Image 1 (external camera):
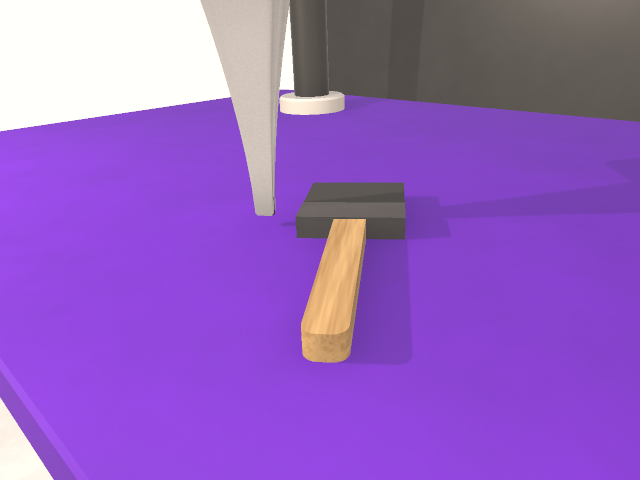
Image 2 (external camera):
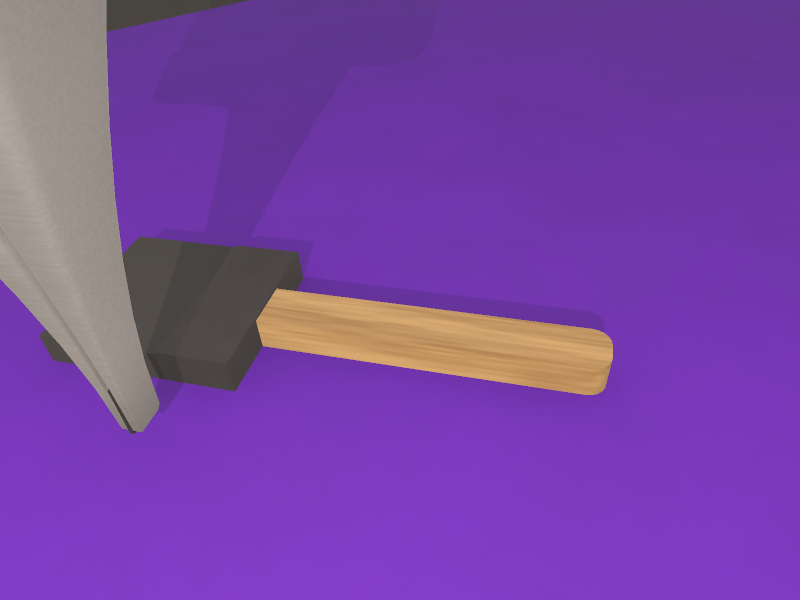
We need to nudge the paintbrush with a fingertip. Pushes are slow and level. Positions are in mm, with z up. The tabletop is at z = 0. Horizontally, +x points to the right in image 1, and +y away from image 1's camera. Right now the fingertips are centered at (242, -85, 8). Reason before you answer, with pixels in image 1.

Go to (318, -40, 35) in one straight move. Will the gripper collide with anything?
Path of the gripper's tip: (265, 214) to (383, 148)
Height above the table: 8 mm to 35 mm
Nothing is in the way.
Answer: No
